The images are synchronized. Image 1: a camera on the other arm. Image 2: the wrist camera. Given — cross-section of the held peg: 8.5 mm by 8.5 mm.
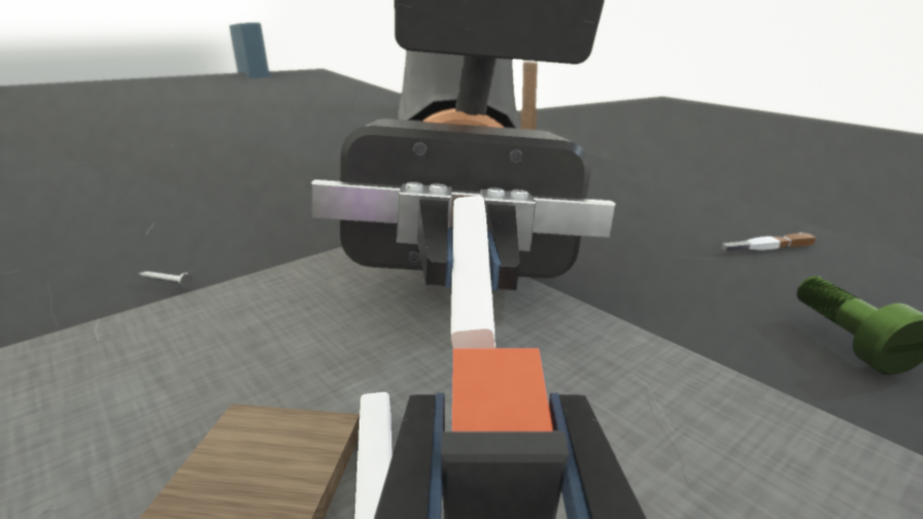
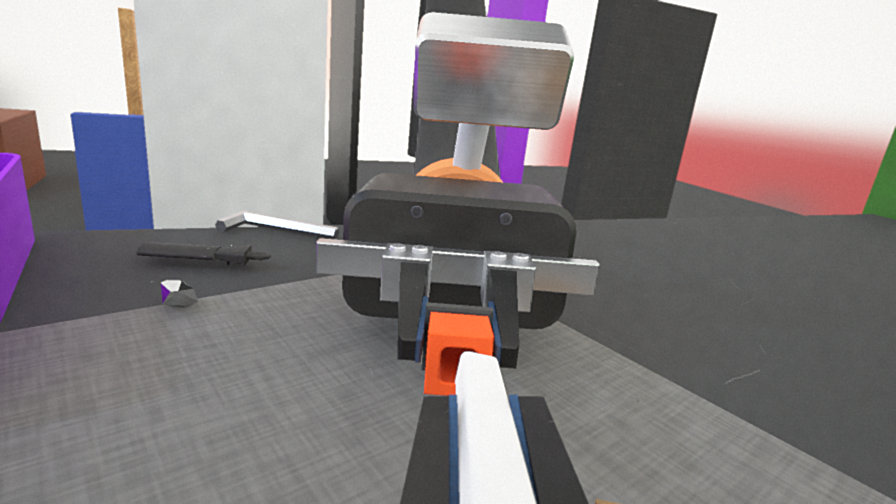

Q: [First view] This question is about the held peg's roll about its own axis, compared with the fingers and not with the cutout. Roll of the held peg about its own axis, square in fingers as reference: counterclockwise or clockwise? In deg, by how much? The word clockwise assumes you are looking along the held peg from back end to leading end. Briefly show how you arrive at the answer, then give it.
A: Across its leading end, its midline runs from (452, 346) to (494, 343)
Square in the fingers, that would run from (452, 343) to (494, 346)
So it's rolled about 12° clockwise
So: Clockwise, 12°
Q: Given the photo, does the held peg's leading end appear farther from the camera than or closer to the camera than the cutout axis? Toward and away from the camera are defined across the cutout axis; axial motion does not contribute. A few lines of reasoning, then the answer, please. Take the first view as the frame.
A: The first view: leading end at (473, 345), cutout at (494, 376)
The second view: leading end at (476, 372), cutout at (458, 366)
Let g be the gap along the axis, d the offset away from the first view's camera, and s the offset to the right in the first view
s ≈ -3.8 mm
In the first view it looks 6.4 mm out along the axis: 0.75 g - 0.67 d - 0.02 s = 6.4
In the second view it looks 1.5 mm out along the axis: 0.36 g + 0.92 d - 0.18 s = 1.5
Solving: g = 6.8 mm, d = -1.8 mm
So: Closer
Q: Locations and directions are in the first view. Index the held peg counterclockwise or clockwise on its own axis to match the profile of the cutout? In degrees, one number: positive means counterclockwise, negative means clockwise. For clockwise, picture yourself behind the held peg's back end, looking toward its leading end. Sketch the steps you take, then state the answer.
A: Across its leading end, its midline runs from (452, 346) to (494, 343)
Matched to the cutout, that would run from (452, 345) to (494, 345)
So it's rolled about 7° clockwise
So: 7
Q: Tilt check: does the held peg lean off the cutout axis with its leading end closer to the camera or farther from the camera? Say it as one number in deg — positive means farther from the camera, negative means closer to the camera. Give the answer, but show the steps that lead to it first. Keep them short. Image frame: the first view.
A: Leading end at (473, 345)
50 mm back along its center line: (470, 217)
If it were straight, that would be at (470, 217)
The difference has a component of 0.0 px farther from the camera
At about 3.08 px/mm, that's 0.0 / 3.08 = 0.0 mm
Its back end leans asin(0.0 / 50) = 0° that way
So: 0
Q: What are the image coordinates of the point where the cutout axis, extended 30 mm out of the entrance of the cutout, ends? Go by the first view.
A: (487, 280)
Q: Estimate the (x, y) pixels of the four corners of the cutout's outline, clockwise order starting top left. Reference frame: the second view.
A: (441, 347), (478, 349), (475, 385), (438, 382)
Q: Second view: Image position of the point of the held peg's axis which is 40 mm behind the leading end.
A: (491, 473)
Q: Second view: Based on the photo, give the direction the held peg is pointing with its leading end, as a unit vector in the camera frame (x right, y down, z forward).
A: [0.00, -0.14, 0.99]
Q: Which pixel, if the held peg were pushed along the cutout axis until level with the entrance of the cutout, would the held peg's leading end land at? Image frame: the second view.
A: (475, 361)
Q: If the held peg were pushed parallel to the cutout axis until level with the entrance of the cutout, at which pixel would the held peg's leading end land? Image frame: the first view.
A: (474, 370)
